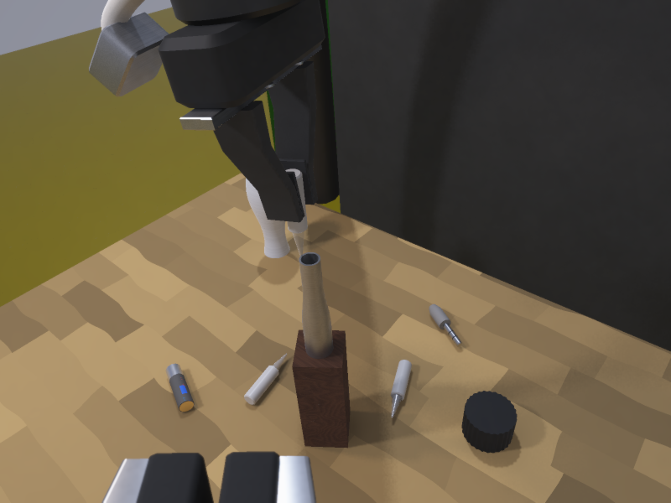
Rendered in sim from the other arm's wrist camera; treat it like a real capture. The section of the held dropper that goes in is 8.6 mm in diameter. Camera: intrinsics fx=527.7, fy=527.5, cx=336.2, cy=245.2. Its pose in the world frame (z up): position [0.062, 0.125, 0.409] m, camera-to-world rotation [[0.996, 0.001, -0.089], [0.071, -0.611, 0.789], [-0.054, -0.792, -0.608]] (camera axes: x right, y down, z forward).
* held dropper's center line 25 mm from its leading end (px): (297, 225)
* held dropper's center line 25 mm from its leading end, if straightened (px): (297, 225)
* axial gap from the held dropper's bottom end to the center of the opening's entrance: 1.1 mm
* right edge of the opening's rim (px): (318, 257)
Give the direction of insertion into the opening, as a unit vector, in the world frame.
[0.00, 0.00, -1.00]
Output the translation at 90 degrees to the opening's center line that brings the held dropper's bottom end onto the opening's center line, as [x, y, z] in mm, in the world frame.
[5.7, -1.9, 0.0]
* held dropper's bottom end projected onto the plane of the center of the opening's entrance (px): (301, 257)
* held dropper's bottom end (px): (301, 255)
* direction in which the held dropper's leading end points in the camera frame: [0.05, 0.79, 0.61]
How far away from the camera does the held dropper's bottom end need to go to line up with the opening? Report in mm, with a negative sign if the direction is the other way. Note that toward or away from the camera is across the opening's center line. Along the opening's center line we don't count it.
-2.9
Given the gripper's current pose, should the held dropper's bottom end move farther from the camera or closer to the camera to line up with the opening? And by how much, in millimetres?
closer, 2.9 mm
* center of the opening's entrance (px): (309, 258)
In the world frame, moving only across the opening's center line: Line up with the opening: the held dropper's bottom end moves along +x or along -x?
+x
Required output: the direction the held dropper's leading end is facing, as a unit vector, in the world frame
[0.00, 0.00, -1.00]
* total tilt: 0 degrees
